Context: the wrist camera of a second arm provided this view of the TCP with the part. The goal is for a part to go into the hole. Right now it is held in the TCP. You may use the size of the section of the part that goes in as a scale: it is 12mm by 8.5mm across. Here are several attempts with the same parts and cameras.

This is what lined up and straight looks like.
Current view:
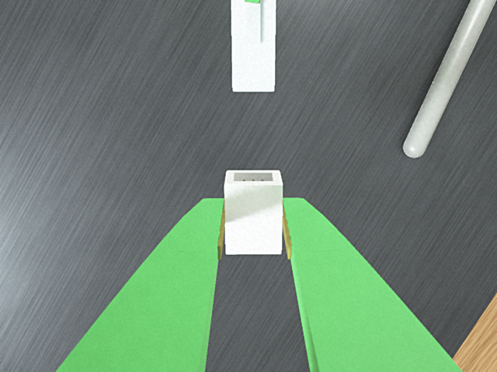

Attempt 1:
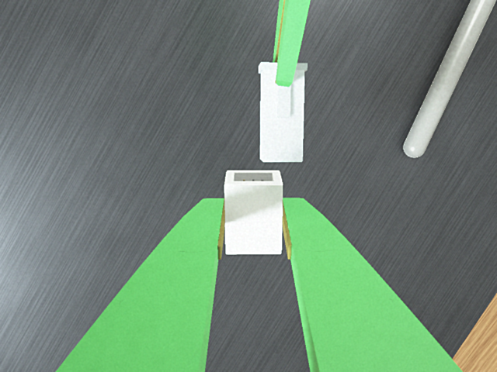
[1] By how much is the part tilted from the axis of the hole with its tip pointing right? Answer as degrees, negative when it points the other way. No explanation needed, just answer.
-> 0.0
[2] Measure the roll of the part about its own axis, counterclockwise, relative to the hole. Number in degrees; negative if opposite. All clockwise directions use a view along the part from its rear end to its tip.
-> 3.1
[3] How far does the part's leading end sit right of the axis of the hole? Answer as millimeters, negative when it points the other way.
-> 8.5
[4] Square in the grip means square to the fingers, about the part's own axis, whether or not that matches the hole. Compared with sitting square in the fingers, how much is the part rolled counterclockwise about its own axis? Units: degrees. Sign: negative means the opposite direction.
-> 3.1

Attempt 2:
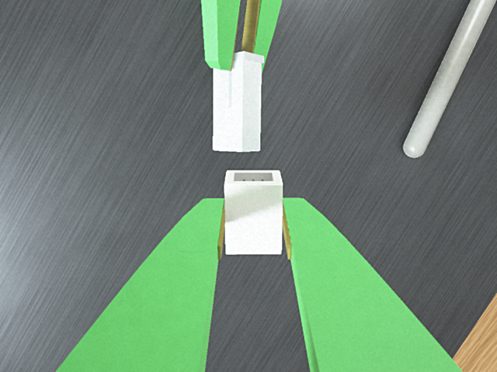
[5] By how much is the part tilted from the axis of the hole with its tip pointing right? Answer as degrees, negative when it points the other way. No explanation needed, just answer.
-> -1.1
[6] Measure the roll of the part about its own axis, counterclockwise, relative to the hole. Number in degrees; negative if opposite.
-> -41.1
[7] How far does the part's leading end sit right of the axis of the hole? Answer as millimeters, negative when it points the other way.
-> -5.3
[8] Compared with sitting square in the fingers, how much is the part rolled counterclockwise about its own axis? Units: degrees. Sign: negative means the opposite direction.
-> -12.2

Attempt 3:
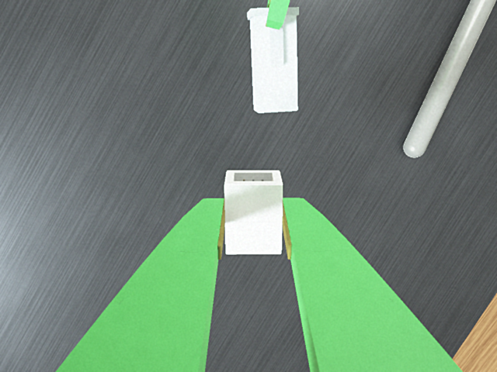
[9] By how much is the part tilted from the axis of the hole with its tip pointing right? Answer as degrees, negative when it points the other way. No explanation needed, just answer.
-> 2.5
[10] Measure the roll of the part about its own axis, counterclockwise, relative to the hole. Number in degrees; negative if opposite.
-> 6.7
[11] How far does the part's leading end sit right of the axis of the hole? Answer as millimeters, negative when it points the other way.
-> 6.7

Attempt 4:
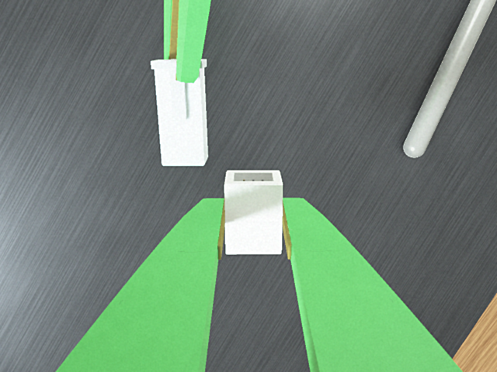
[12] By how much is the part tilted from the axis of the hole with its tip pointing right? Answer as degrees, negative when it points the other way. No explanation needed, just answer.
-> 0.5
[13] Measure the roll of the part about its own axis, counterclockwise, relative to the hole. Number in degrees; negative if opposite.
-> -2.3
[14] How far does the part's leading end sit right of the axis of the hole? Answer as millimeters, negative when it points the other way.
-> -20.5
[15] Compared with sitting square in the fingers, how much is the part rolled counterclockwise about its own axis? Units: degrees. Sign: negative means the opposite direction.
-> -21.3

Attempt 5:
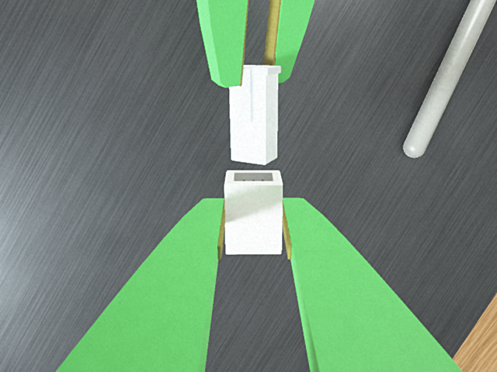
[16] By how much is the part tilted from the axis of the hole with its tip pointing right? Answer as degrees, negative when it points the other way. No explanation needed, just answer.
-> 0.5
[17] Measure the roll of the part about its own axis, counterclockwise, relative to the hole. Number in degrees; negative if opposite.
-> -28.6
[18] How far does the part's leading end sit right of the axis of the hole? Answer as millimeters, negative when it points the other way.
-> 0.4
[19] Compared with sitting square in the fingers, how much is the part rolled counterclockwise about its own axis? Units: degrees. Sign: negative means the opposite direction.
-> 22.1

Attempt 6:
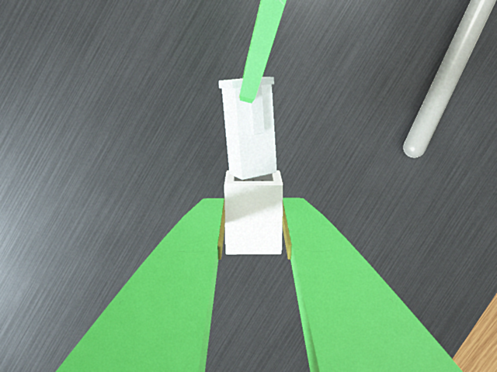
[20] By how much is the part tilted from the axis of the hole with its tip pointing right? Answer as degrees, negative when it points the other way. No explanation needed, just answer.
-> 4.2
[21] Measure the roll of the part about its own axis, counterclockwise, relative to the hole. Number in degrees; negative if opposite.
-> 27.8
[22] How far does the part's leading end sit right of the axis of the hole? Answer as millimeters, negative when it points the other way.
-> -0.1
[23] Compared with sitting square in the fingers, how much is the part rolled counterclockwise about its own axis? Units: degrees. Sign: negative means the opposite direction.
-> 28.0

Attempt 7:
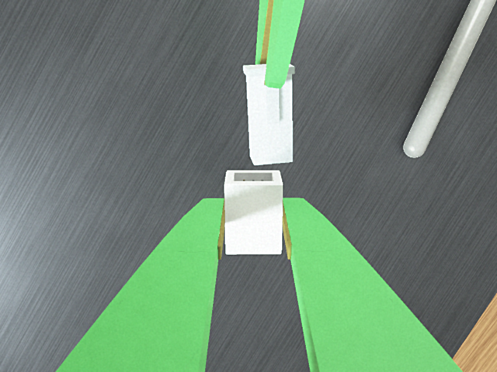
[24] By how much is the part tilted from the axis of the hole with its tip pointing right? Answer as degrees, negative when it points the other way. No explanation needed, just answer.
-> 2.3
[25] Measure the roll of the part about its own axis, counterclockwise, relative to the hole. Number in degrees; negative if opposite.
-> 7.5
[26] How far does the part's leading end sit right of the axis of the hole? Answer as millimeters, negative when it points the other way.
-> 5.5
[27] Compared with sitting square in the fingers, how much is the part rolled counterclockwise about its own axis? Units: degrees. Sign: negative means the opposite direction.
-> -0.1
